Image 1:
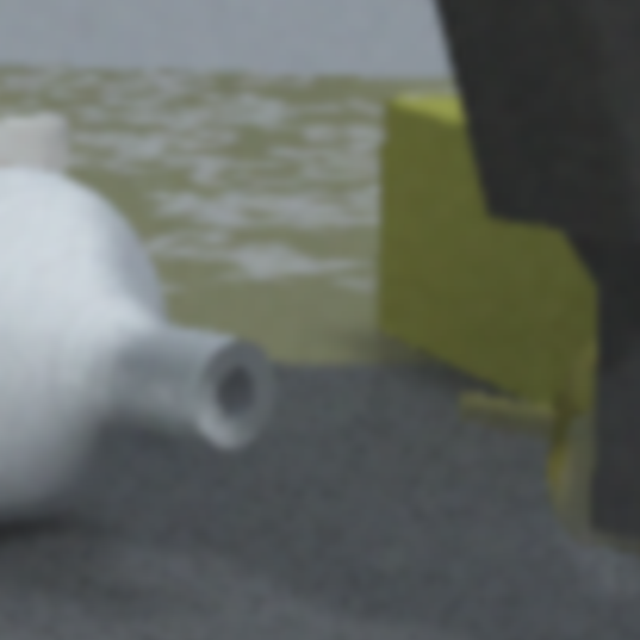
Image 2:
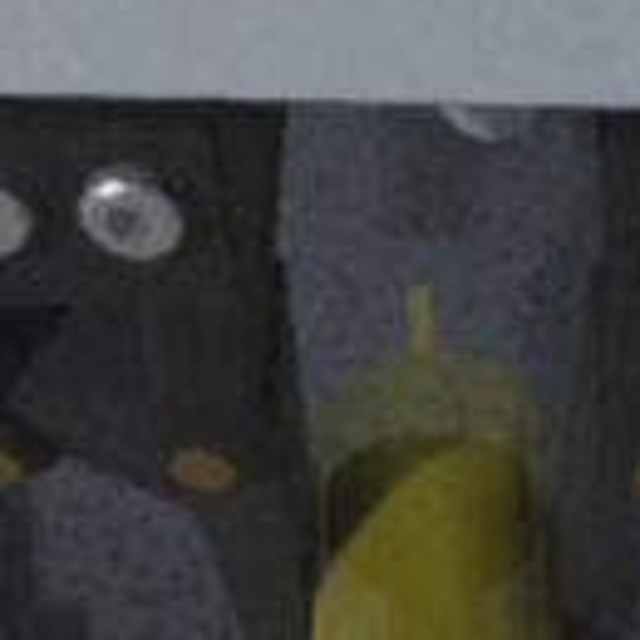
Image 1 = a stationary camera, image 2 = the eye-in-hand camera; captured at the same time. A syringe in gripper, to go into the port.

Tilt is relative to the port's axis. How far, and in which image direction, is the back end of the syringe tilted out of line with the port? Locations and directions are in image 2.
12° to the right
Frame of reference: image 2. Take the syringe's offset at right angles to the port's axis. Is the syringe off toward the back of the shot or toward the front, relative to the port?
Toward the front
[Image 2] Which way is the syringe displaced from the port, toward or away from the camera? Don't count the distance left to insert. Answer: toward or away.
toward
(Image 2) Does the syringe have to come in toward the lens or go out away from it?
out
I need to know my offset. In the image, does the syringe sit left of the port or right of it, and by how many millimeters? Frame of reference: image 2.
Left of it, 3.4 mm
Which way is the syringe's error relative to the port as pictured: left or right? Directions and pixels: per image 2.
Left
